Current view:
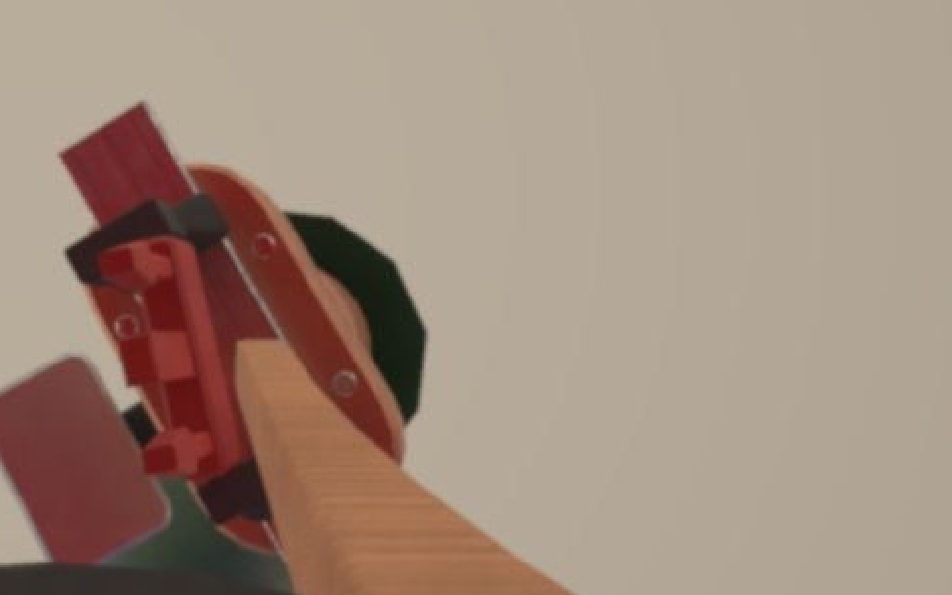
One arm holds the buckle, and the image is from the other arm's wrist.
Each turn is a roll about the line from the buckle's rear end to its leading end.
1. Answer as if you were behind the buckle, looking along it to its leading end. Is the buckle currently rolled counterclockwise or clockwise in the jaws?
Counterclockwise
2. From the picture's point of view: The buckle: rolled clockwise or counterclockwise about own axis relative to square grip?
Clockwise
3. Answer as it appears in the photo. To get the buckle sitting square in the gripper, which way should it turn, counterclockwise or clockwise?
Counterclockwise
